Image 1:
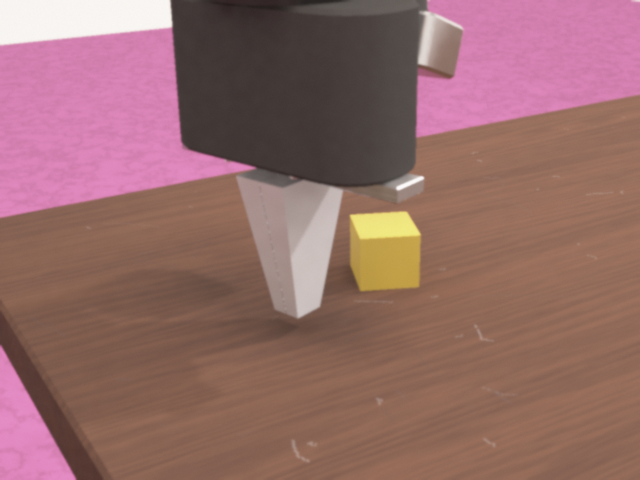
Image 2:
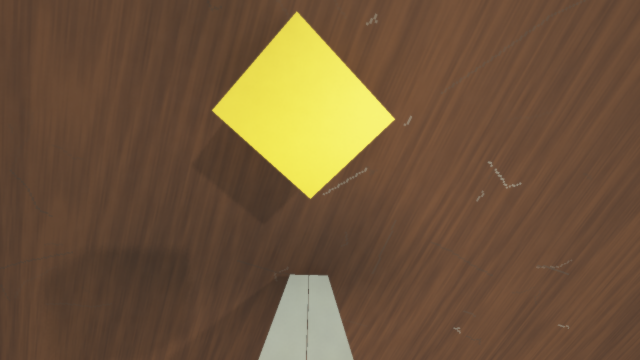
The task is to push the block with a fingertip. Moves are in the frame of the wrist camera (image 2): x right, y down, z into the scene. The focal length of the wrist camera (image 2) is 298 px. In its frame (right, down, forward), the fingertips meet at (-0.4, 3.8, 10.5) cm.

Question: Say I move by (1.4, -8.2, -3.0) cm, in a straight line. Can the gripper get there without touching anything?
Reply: No
